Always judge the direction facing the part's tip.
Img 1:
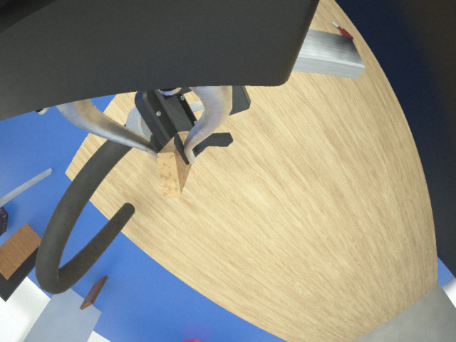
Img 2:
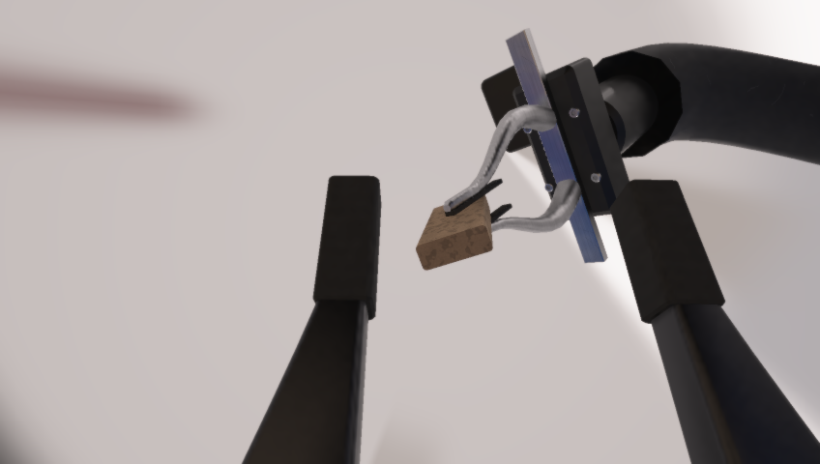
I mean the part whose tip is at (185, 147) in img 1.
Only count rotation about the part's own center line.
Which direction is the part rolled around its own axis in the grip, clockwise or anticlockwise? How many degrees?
Clockwise, 3°
